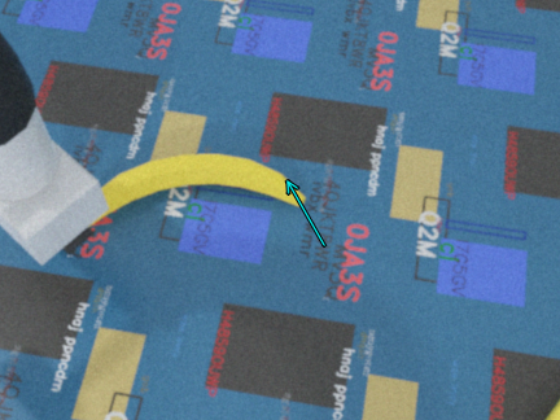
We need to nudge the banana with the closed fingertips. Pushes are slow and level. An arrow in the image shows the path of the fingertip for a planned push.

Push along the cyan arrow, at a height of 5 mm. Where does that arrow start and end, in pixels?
From (324, 245) to (287, 181)

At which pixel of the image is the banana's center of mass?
(186, 180)

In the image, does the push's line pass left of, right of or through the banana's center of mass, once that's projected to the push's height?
Right of it

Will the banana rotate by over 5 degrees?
Yes
